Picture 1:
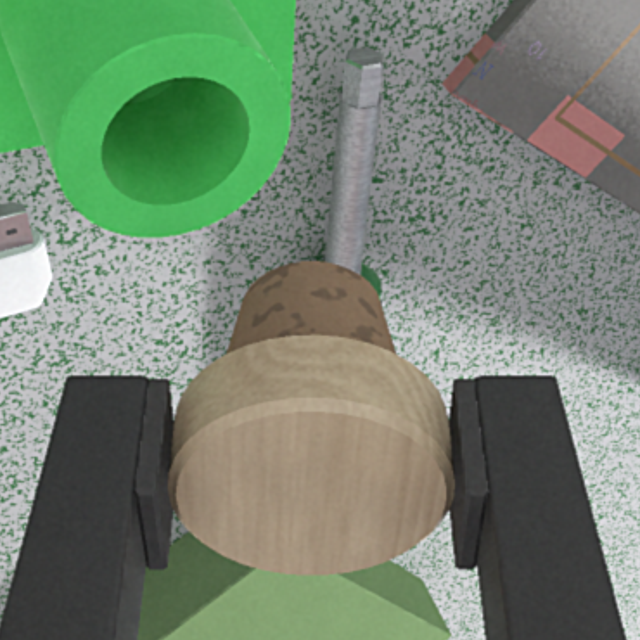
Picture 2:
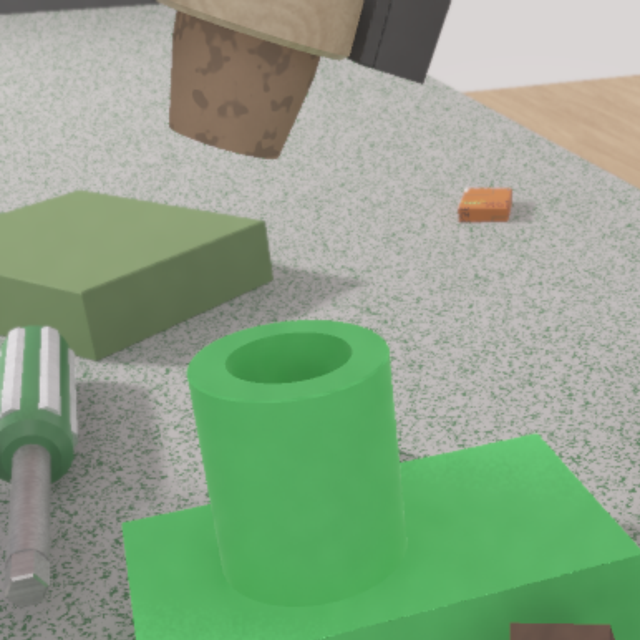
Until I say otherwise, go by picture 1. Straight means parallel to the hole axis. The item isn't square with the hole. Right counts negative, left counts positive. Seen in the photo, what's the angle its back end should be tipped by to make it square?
-20°
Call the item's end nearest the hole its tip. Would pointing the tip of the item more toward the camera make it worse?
No
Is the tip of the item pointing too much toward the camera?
No
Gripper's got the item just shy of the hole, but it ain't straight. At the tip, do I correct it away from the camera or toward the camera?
Toward
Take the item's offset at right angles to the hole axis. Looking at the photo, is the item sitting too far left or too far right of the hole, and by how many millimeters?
Too far right, 5.2 mm
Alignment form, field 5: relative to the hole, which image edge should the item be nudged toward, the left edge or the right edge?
Left edge
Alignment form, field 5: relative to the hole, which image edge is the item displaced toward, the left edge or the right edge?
Right edge
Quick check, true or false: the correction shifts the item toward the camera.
True
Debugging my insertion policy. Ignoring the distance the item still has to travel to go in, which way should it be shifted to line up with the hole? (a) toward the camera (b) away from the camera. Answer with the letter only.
a
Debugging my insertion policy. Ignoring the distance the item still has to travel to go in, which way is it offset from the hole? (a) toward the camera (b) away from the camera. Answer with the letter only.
b
